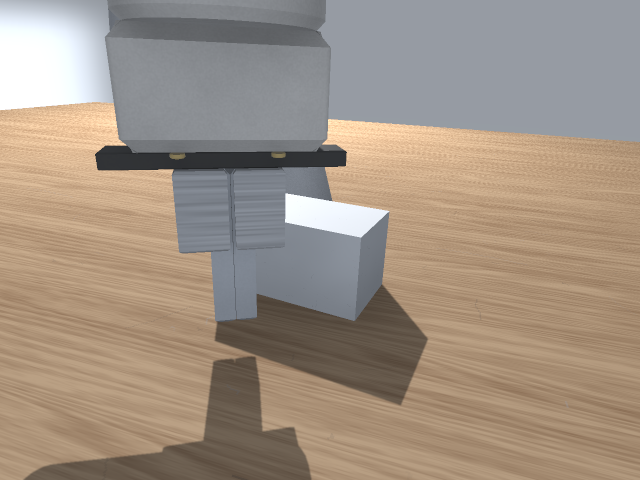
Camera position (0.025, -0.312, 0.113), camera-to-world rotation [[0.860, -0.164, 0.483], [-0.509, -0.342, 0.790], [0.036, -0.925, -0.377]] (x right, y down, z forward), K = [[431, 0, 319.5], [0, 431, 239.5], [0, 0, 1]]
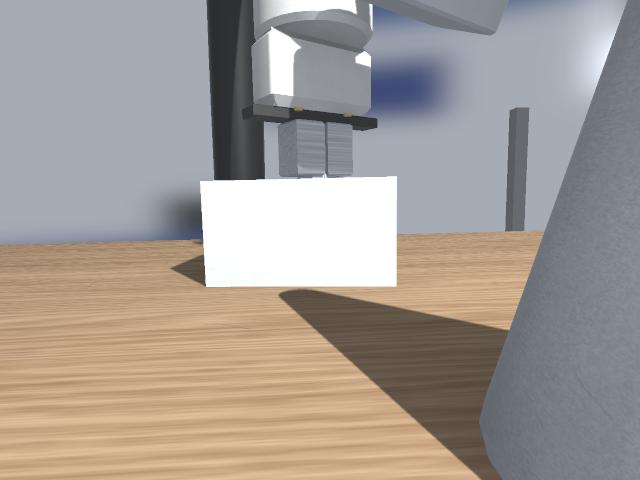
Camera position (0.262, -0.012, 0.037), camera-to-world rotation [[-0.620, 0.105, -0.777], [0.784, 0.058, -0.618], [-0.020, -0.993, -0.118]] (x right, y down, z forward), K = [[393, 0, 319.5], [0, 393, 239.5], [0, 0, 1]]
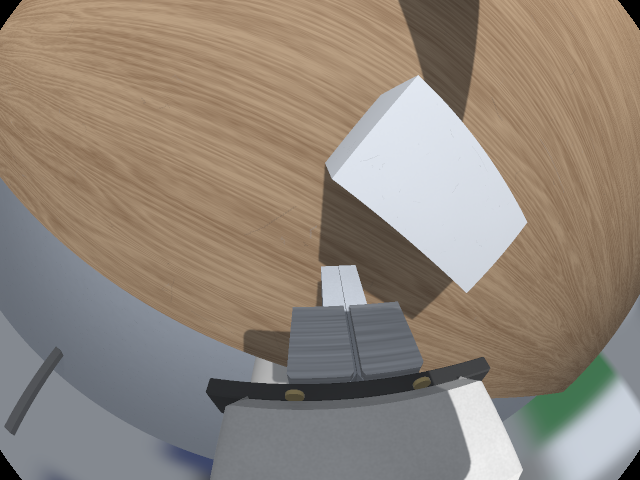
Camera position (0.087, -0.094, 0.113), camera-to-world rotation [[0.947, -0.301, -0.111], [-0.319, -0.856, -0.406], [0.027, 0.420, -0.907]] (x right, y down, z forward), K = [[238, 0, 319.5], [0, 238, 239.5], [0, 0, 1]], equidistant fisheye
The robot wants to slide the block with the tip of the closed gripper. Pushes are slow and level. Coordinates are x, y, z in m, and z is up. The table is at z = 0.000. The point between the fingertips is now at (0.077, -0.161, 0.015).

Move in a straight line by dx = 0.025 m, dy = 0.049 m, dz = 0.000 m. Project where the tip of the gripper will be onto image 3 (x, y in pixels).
(360, 166)

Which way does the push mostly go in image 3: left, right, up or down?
up

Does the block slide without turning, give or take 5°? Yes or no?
No
